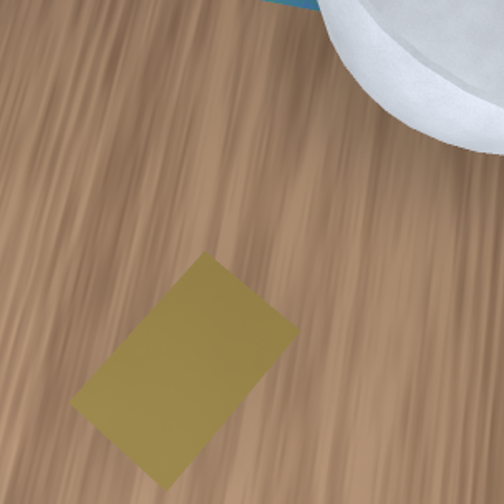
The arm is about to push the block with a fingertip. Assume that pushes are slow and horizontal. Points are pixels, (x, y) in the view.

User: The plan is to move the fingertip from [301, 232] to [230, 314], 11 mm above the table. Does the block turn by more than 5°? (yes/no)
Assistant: no
